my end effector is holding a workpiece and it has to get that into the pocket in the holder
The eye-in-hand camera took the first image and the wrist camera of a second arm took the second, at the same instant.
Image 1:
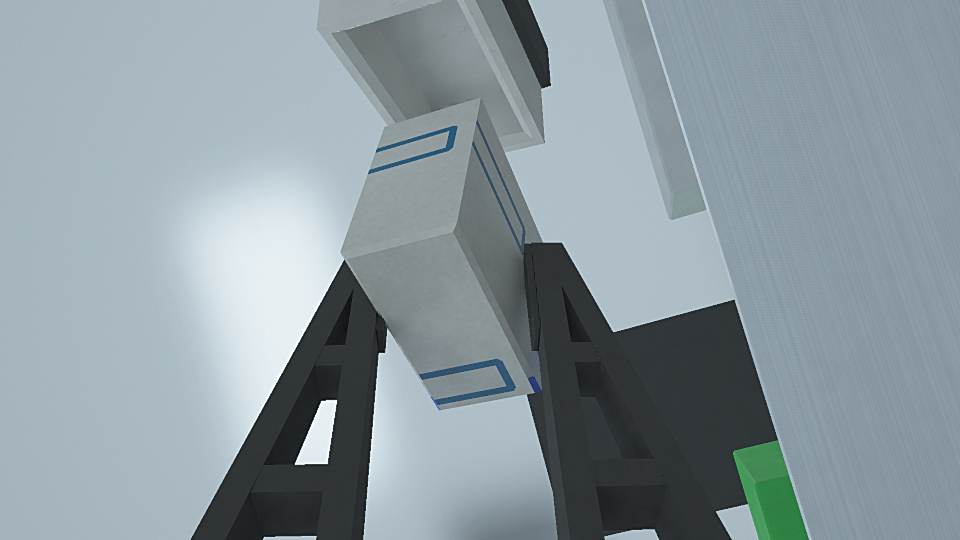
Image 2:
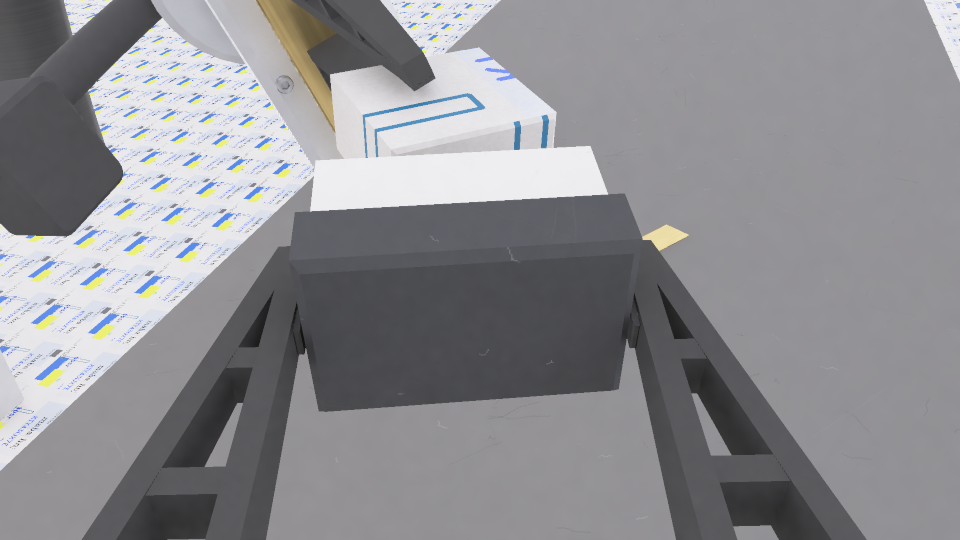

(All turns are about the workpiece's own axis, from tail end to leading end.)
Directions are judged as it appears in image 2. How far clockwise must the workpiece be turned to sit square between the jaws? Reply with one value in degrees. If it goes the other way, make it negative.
-22

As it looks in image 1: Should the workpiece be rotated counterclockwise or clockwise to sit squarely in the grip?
clockwise

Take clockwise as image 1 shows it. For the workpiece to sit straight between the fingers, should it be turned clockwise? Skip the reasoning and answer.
yes

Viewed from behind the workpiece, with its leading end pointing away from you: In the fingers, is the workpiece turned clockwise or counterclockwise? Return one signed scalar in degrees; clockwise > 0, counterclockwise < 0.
-22
